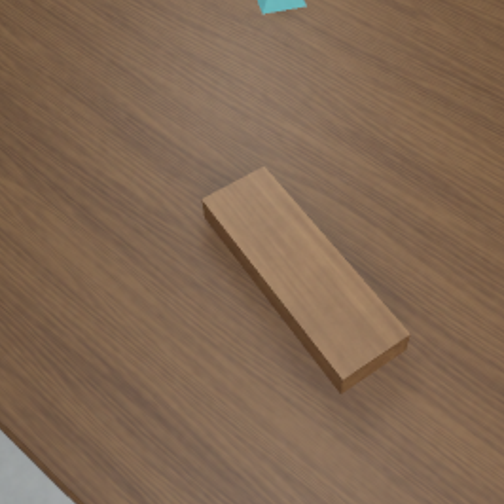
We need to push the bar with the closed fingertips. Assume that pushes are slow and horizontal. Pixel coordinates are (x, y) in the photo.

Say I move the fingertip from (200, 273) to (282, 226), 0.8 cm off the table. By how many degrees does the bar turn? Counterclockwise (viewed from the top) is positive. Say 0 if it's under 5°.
-28
